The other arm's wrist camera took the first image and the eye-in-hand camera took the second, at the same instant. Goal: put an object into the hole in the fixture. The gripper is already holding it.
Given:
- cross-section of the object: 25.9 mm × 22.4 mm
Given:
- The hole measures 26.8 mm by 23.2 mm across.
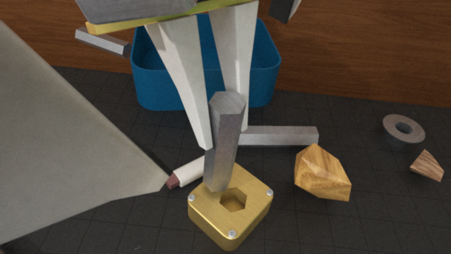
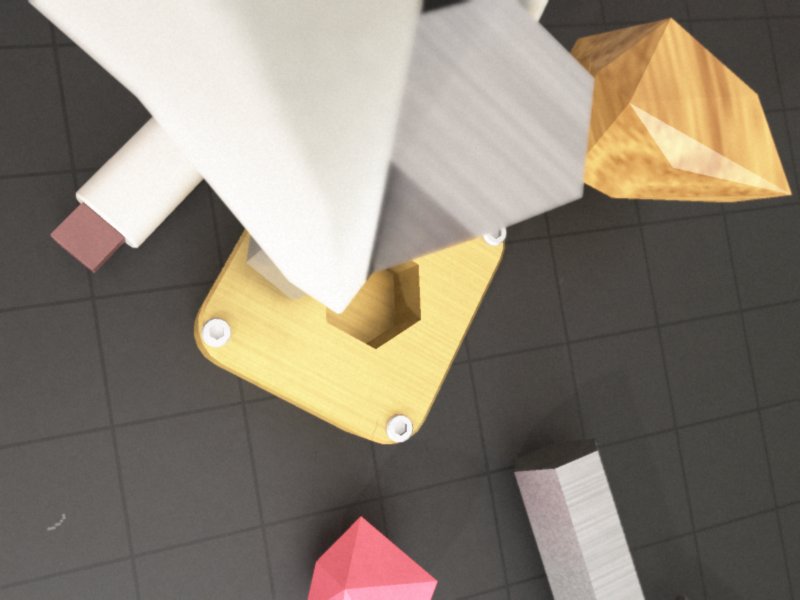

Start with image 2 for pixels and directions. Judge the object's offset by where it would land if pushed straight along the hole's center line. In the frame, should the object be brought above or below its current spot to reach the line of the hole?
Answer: Below

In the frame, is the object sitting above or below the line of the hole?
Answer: Above

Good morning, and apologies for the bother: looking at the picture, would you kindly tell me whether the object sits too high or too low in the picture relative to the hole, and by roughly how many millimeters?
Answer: Too high, by 9.9 mm

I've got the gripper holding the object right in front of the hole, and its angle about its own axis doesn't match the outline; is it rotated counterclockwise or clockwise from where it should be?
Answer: It's rotated 10° clockwise from where it should be.

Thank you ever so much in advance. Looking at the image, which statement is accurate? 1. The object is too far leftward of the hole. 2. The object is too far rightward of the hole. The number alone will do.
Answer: 1

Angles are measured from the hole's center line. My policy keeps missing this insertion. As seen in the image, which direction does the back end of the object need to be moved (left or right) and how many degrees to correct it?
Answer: Left, 2 degrees
